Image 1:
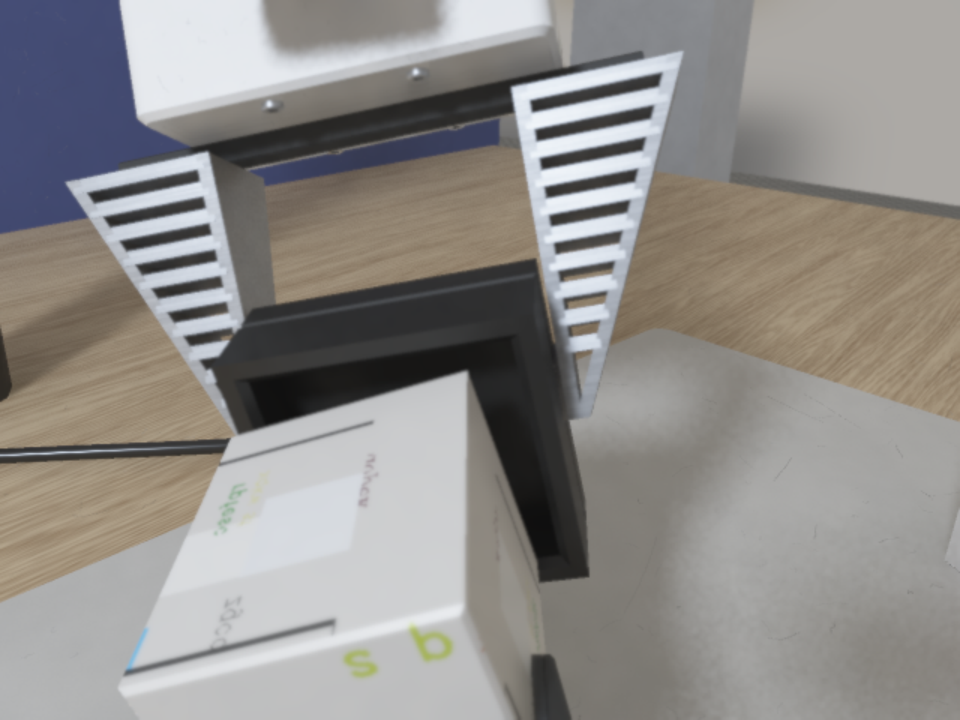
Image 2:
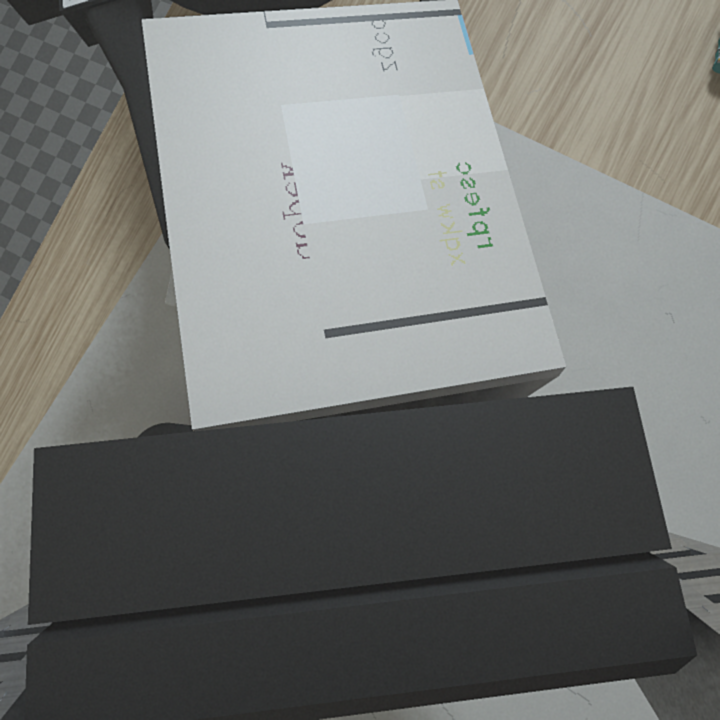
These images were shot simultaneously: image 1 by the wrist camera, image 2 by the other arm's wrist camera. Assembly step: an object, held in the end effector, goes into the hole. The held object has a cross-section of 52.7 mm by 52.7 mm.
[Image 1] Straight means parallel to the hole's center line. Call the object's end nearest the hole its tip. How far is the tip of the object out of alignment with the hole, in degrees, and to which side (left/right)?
4 degrees, left

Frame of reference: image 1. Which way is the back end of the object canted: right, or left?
It's canted right.

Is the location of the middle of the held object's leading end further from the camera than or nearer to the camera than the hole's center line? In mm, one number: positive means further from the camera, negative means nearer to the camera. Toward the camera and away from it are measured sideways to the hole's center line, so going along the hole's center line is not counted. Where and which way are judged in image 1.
4.7

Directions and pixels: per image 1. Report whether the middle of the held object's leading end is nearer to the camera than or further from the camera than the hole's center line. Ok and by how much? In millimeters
Further, 4.7 mm

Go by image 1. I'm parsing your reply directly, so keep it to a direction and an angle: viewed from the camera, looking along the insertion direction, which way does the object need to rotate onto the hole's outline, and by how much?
clockwise 5°

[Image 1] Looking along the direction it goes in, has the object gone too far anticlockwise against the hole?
Yes

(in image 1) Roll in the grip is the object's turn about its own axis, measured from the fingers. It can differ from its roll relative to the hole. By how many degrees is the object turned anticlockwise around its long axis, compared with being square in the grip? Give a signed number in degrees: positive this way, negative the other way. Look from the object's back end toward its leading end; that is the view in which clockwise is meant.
16

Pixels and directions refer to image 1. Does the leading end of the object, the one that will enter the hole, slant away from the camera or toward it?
away

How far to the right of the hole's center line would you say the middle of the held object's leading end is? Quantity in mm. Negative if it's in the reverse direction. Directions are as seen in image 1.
-2.9

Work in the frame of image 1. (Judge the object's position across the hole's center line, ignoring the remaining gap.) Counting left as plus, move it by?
-2.9 mm
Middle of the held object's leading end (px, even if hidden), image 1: (390, 499)
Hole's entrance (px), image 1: (409, 477)
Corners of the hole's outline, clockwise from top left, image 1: (245, 387), (510, 344), (560, 561), (325, 588)
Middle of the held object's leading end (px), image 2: (366, 437)
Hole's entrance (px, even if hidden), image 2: (342, 456)
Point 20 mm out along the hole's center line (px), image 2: (330, 344)
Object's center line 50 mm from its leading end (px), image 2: (317, 190)
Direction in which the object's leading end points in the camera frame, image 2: [0.19, 0.94, -0.27]
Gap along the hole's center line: 3.2 mm
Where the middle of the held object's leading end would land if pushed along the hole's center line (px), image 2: (368, 455)
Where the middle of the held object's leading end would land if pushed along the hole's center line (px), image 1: (393, 490)
